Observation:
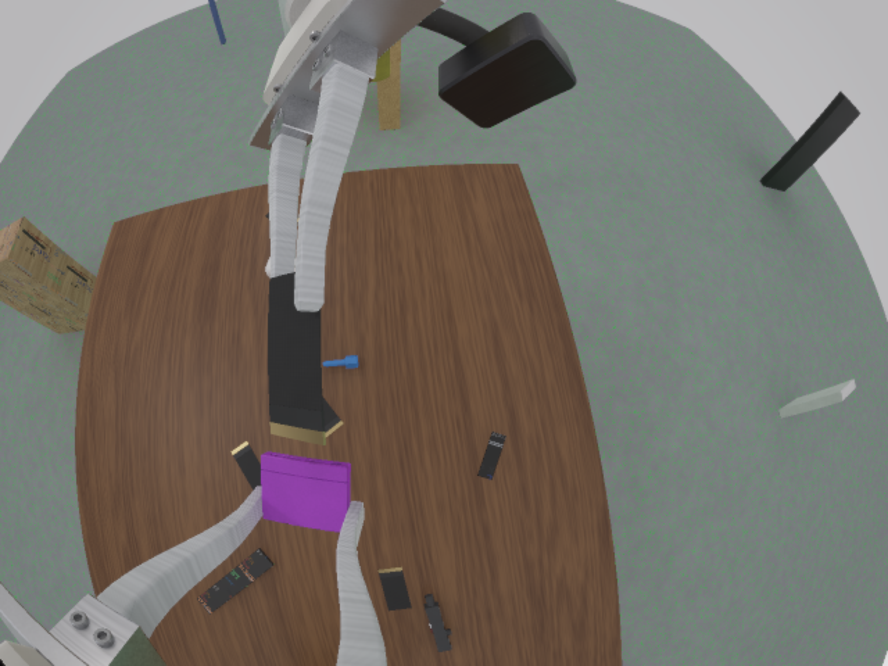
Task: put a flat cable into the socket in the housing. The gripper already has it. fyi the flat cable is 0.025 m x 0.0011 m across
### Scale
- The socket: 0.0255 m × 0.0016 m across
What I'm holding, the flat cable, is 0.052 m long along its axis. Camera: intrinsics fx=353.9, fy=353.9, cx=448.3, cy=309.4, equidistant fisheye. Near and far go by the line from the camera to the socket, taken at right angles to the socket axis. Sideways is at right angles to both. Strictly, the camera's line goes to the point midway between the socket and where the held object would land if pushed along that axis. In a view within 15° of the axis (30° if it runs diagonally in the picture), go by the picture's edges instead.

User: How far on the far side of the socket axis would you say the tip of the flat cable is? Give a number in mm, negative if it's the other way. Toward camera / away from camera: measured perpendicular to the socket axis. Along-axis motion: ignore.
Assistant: -8.7
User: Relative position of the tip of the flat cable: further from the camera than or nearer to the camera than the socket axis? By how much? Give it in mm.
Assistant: nearer, 8.7 mm
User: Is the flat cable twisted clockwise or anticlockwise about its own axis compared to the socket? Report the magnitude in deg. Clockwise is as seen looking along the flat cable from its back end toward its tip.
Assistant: clockwise, 28.4°
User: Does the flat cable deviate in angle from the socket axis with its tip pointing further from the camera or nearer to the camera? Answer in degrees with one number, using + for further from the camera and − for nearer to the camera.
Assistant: 1.3
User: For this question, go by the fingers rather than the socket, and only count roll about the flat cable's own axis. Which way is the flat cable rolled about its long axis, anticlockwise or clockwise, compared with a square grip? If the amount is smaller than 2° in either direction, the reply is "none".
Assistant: anticlockwise
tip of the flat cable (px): (296, 439)
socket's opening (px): (304, 459)
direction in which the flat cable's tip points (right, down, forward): [0.04, 0.99, -0.13]
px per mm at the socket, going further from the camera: 0.7
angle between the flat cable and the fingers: 0.0°
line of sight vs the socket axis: 75.7°
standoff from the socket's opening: 8.5 mm
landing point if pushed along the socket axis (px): (296, 465)
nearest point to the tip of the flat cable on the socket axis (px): (305, 434)
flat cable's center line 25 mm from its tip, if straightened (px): (300, 358)
